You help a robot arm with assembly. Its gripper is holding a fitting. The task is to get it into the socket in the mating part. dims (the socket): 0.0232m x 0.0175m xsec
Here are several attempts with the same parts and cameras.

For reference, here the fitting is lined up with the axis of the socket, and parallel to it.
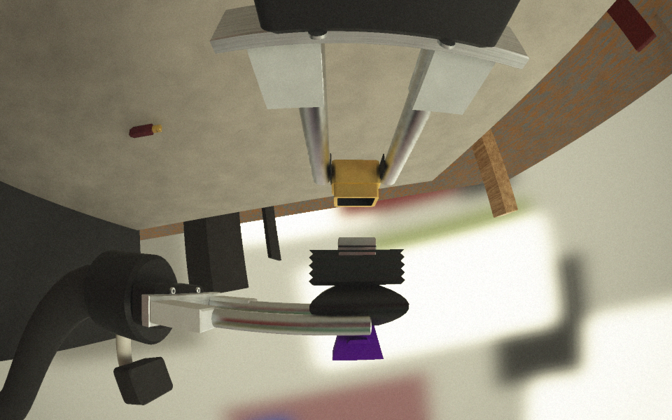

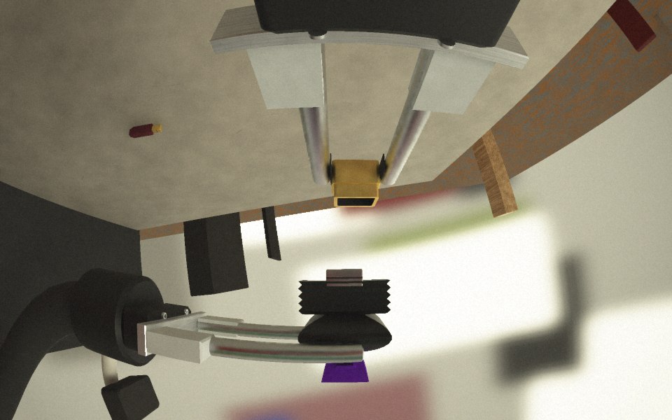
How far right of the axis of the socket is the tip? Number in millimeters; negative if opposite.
-7.5

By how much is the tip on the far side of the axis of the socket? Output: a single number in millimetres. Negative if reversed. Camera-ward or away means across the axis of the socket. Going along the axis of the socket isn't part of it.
+7.3

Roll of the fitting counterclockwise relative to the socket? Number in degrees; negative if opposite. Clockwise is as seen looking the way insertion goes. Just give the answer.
+2

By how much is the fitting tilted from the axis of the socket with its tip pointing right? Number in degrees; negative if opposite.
0
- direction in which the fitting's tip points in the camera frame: [-0.01, -0.98, 0.22]
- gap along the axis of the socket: 41.8 mm
